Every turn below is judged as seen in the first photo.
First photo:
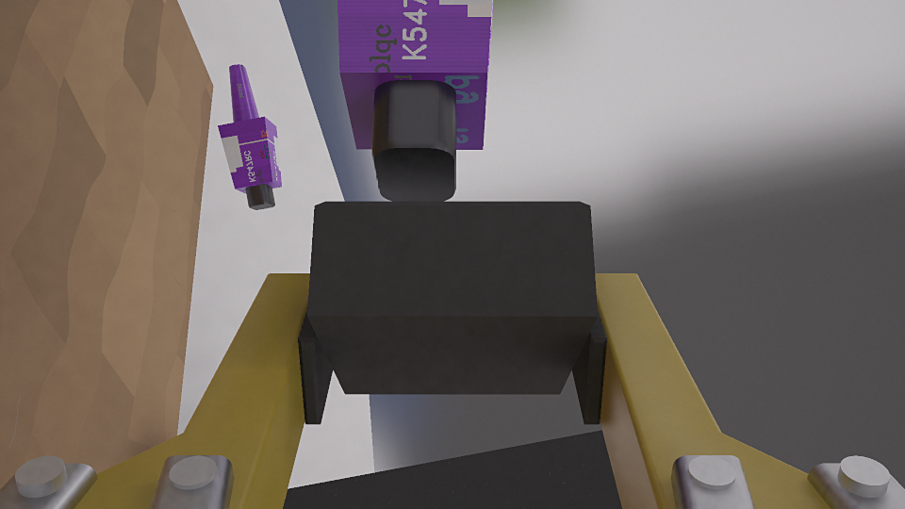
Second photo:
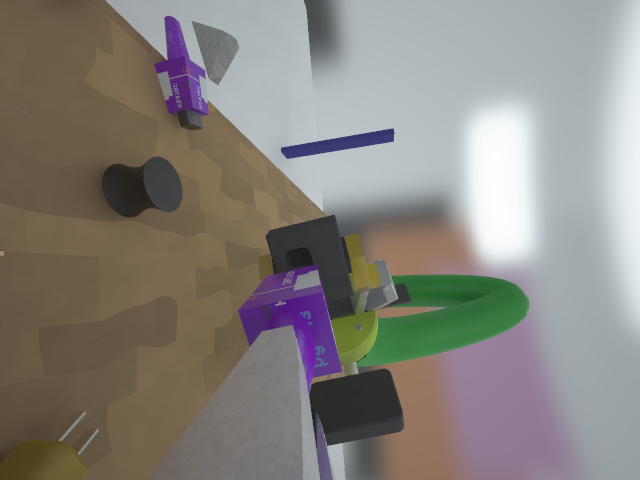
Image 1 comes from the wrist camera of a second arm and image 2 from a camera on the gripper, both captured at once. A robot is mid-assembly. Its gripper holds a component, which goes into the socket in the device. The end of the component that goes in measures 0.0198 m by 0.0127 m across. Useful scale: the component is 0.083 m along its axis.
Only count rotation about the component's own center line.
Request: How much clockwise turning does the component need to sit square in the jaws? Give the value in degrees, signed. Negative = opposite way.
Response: 0
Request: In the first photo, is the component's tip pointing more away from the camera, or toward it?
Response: toward
